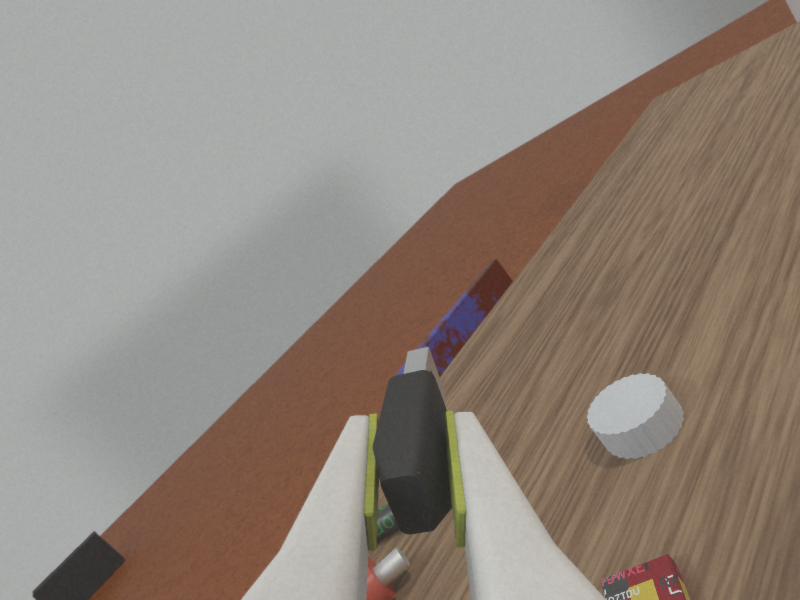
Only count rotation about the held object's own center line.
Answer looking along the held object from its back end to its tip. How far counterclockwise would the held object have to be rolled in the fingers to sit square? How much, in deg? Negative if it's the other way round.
-16.4
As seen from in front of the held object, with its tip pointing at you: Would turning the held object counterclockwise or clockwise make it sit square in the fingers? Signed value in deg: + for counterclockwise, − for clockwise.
16.4
